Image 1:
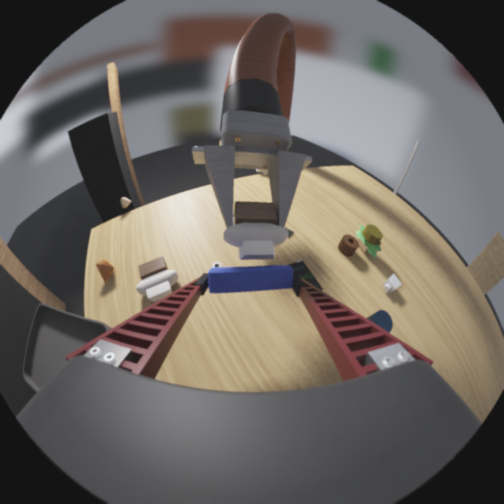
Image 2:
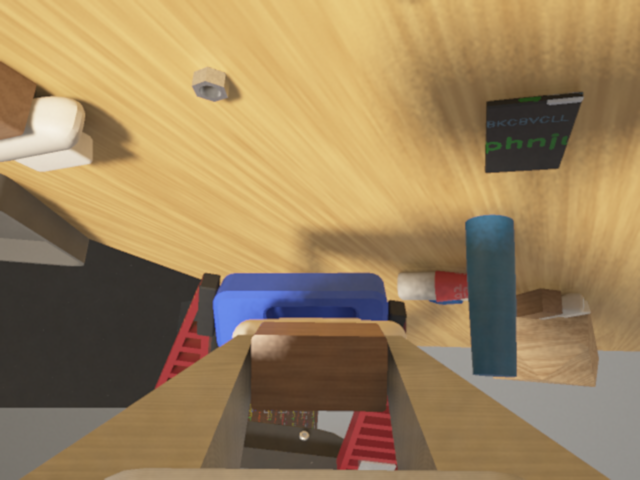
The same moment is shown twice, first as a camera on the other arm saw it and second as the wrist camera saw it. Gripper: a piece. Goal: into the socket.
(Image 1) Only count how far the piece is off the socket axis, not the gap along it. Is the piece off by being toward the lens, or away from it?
Away from the lens, 2 mm.
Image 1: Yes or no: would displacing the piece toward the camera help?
Yes
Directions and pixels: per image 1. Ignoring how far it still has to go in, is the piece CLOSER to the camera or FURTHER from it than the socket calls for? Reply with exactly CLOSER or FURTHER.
FURTHER
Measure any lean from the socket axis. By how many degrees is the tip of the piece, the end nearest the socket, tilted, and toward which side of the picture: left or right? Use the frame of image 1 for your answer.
3.3° to the right
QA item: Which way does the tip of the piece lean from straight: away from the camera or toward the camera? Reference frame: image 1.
The tip leans 21.1° toward the camera.
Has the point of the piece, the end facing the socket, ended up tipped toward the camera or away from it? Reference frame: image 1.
Toward the camera
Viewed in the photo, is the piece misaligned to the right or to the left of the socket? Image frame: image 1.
Right
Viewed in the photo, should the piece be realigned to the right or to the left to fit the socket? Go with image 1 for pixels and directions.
Left
